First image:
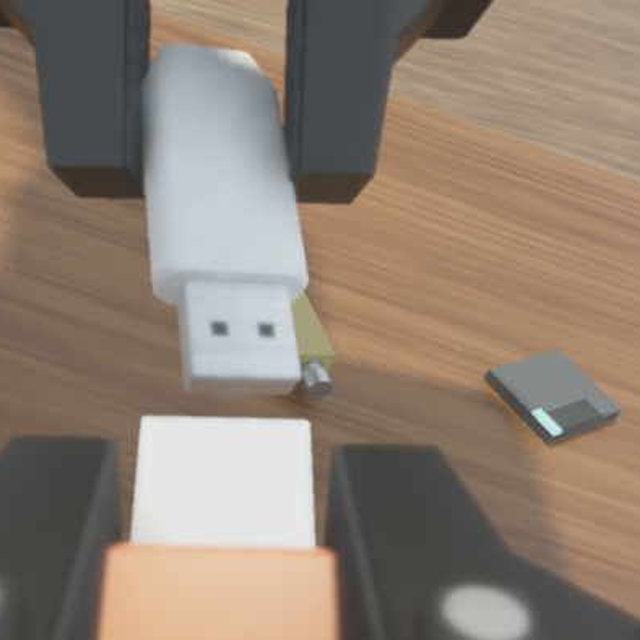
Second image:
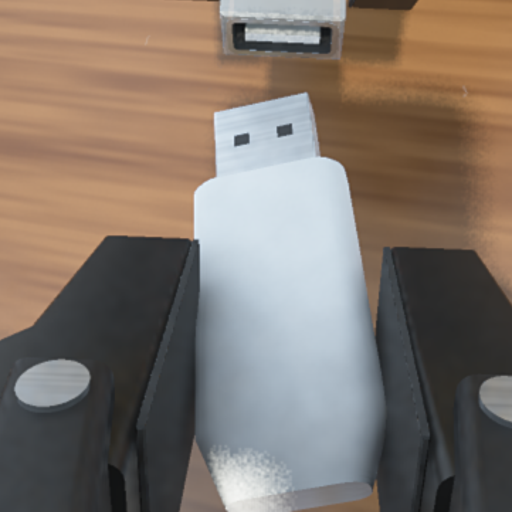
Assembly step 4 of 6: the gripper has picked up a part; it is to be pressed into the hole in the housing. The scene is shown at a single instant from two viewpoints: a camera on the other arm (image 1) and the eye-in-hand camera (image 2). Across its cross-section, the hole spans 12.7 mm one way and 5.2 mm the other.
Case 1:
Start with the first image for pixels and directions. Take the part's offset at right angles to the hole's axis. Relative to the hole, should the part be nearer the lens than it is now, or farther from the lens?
Nearer
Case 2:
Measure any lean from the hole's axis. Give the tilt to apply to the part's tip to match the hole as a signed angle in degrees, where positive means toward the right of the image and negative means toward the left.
-7°
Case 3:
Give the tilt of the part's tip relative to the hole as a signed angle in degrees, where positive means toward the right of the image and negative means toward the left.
+7°
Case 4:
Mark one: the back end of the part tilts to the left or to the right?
left
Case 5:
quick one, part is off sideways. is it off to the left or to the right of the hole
to the right
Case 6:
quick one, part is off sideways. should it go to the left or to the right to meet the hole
to the left
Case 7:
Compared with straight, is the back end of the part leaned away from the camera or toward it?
Toward the camera
